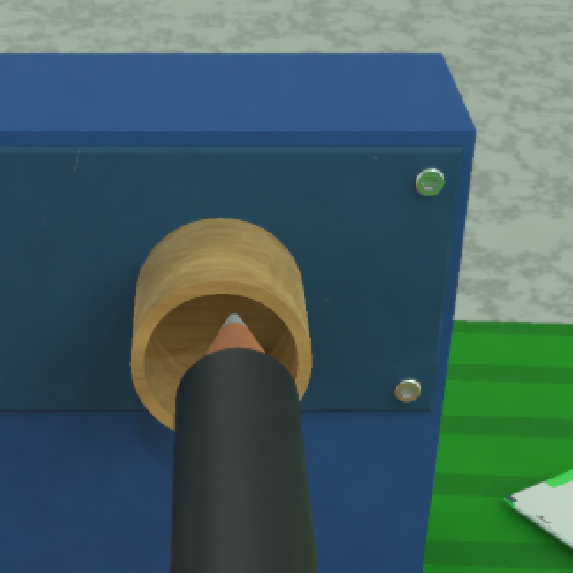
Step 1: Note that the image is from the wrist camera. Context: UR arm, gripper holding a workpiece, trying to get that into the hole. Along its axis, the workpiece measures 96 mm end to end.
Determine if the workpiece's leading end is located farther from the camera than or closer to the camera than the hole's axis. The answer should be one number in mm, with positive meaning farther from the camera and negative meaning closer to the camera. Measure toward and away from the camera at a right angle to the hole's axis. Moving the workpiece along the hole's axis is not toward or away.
-11
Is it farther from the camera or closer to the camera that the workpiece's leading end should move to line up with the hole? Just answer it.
Farther
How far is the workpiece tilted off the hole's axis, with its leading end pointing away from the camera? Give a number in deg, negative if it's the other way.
0
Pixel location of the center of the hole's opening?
(221, 364)
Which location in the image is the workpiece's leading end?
(233, 318)
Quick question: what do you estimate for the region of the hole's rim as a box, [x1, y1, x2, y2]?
[144, 294, 298, 430]
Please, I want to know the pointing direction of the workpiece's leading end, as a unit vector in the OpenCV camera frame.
[0.00, -0.62, 0.79]
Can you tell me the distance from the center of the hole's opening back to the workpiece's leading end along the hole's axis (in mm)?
5
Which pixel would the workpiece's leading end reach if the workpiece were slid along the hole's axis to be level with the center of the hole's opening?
(233, 305)
